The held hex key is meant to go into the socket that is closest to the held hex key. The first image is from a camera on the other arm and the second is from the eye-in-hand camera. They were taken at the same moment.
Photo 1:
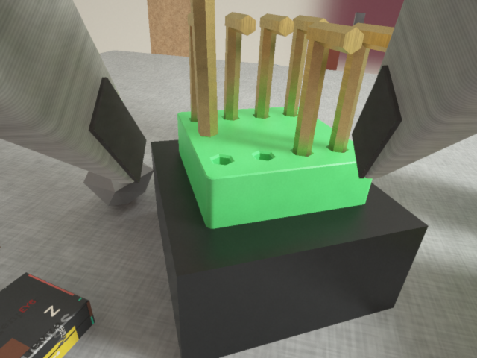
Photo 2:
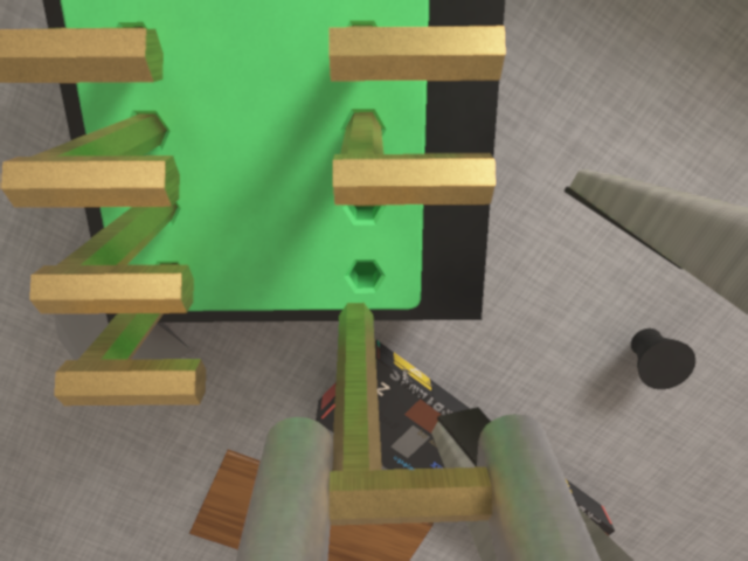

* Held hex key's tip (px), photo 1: [208, 133]
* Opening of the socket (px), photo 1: [222, 159]
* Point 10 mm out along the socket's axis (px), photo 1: [222, 139]
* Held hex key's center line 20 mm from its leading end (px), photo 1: [206, 89]
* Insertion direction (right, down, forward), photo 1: [-0.05, 0.87, 0.49]
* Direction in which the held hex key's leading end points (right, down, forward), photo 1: [-0.01, 0.86, 0.52]
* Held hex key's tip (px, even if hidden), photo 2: [356, 314]
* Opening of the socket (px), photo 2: [365, 276]
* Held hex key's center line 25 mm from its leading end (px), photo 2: [356, 366]
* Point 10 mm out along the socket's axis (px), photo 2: [364, 290]
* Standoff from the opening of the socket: 12.1 mm
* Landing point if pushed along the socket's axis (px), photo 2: [356, 295]
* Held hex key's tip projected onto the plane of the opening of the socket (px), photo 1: [208, 158]

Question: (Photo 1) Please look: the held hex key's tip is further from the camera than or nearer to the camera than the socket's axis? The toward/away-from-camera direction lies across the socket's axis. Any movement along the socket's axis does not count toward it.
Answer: Further

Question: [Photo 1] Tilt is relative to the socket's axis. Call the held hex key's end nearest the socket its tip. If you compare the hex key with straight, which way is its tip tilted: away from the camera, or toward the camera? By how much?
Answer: Away from the camera, 1.8 degrees

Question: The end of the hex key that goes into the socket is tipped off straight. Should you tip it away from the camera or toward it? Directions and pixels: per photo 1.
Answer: toward

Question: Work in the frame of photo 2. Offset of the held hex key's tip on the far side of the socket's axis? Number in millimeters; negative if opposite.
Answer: 6.2

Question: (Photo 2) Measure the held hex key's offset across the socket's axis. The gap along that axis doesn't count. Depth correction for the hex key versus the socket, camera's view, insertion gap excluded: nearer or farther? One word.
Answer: nearer
